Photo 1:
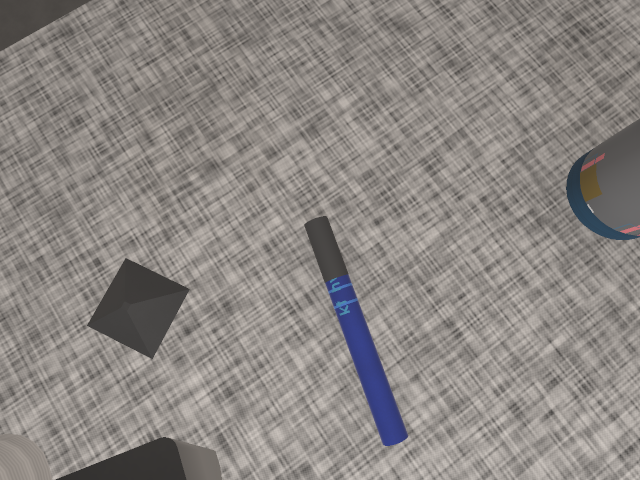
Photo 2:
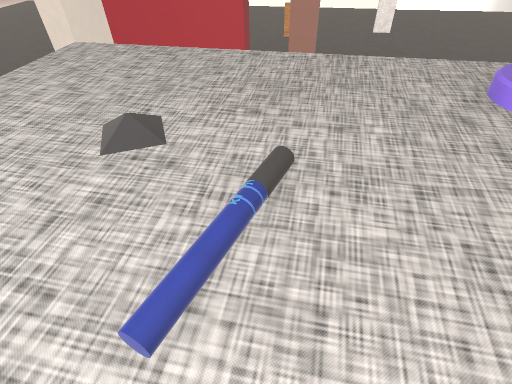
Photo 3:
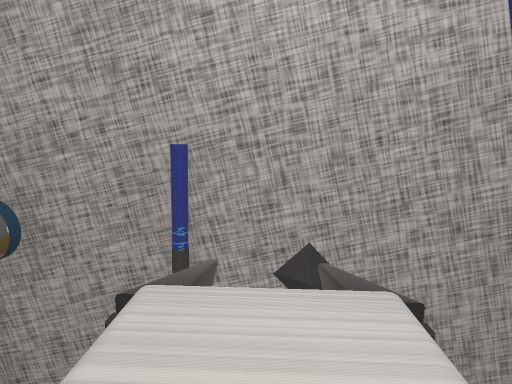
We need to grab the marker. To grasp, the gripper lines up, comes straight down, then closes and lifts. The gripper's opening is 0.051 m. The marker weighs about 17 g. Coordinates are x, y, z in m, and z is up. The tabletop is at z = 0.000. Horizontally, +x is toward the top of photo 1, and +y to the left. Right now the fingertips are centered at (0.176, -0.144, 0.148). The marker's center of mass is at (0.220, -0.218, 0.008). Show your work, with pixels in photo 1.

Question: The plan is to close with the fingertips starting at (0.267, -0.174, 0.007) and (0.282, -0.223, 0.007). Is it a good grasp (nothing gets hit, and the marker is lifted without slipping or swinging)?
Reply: Open fingertips: (283, 250) and (358, 227)
Their height above the table: 0.007 m
Way in: clear.
The fingers overlap it by 0.010 m from their tips.
Width at the pads: 0.015 m
Once gripped, the pads press on it head-on.
Weight: about 17 g
Center of mass: (353, 323), 0.058 m horizontally from the middle of where it's gripped
The pads can hold that.
Answer: Yes.
